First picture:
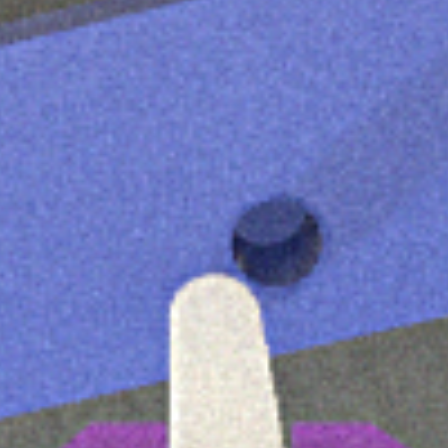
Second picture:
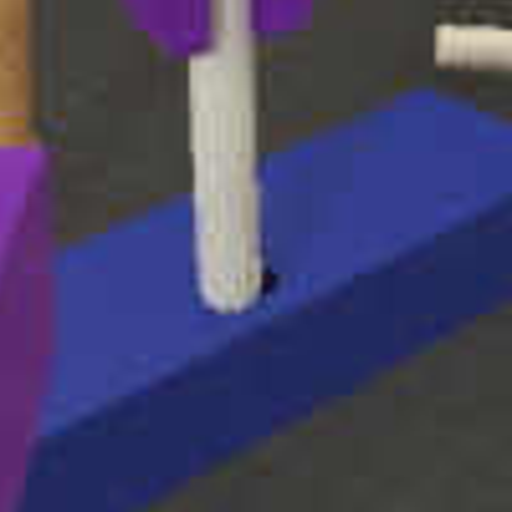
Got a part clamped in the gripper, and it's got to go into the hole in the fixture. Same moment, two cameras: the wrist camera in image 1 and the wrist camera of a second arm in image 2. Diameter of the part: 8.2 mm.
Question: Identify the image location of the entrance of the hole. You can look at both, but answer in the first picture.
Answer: [277, 246]

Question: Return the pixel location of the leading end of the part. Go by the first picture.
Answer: [213, 306]

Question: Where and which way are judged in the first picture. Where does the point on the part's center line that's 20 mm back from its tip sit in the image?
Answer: [220, 383]

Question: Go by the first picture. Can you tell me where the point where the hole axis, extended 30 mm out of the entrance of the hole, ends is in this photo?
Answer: [307, 353]

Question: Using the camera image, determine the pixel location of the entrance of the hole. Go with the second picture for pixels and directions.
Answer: [249, 276]

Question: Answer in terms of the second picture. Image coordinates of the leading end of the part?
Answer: [231, 307]

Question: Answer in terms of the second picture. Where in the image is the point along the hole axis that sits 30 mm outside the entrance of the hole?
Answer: [243, 85]

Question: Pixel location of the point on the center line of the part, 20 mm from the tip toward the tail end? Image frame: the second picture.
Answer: [225, 179]

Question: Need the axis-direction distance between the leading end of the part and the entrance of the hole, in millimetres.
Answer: 0.2

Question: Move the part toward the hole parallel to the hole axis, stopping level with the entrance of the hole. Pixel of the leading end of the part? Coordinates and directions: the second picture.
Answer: [231, 308]

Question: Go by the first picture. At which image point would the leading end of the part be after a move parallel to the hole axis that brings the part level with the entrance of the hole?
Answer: [213, 306]

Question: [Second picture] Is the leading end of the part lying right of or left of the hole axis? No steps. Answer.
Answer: Left

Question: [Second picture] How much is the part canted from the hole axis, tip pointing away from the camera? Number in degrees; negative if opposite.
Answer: 1

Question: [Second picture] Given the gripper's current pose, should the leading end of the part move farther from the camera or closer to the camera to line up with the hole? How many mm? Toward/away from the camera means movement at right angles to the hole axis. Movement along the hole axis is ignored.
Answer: 7.8 mm farther

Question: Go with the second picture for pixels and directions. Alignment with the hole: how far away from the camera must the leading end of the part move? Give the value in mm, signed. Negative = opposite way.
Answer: 7.8

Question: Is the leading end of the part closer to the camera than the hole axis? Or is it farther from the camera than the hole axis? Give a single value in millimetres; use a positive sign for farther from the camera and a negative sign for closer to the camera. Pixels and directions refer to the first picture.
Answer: 4.5

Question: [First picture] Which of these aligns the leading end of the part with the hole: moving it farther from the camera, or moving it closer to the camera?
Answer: Closer
